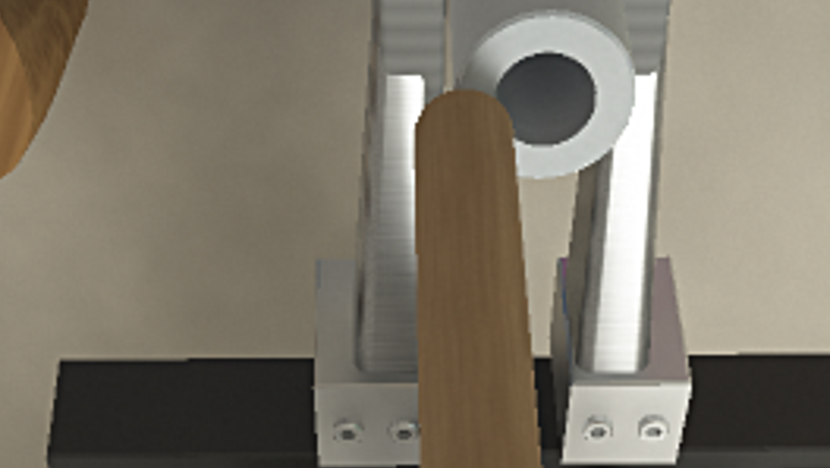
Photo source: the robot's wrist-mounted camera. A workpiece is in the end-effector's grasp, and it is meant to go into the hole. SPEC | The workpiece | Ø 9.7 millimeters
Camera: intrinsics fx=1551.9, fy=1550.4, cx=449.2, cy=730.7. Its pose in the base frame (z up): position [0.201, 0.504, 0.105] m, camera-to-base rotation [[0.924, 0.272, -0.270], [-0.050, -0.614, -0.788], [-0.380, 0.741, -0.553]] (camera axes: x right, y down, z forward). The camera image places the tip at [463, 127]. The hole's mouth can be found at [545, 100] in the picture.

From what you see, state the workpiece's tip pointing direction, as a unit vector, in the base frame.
[-0.40, 0.03, -0.92]

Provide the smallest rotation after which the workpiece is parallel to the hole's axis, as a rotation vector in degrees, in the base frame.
[0, 0, 0]

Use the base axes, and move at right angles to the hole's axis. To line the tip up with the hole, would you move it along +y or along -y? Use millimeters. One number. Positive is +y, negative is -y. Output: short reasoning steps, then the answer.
Move right ≈ 8.2 mm, along [0.92, 0.05, -0.40]
Move farther from the camera ≈ -0.9 mm, along [0.03, -1.00, -0.05]
y: 8.2 × 0.05 + -0.9 × -1.0 = 1.3 mm
Answer: 1.3

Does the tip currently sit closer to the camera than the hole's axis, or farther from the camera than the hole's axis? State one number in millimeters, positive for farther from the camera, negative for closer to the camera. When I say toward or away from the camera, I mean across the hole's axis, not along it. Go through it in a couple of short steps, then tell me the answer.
Tip at [463, 127], hole at [545, 100]
Gap along the axis ≈ 1.6 mm
Pushed straight in, it lands at [462, 117]
Its miss has a component of 8.7 px farther from the camera
Scale that way ≈ 9.31 px/mm
Offset = 8.7 / 9.31 = 0.9 mm
Answer: 0.9

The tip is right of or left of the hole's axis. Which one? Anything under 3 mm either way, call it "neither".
Left

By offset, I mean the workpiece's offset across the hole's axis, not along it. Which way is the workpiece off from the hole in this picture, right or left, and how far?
Left, 8.2 mm

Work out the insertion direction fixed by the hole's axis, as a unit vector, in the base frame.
[-0.40, 0.03, -0.92]
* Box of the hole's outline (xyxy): [494, 52, 596, 146]
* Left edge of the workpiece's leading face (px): [427, 131]
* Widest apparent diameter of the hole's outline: 103 px
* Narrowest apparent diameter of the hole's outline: 92 px
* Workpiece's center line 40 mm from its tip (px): [477, 407]
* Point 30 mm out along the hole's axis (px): [566, 298]
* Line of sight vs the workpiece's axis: 33°
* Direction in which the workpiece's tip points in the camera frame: [-0.02, -0.81, 0.59]
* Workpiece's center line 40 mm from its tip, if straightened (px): [477, 407]
